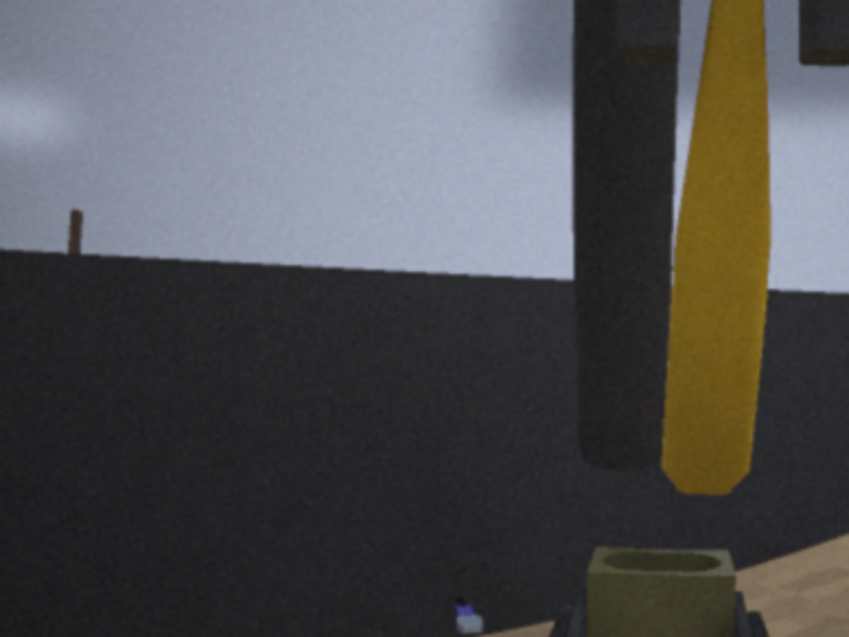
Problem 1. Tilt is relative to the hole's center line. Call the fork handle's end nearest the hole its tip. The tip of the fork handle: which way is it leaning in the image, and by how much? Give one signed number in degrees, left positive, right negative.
2°

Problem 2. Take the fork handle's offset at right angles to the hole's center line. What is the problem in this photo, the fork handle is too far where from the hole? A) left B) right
B

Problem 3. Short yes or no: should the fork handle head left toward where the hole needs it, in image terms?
Yes

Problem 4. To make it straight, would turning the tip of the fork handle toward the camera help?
Yes

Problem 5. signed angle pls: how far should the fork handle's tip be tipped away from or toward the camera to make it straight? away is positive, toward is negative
-19°
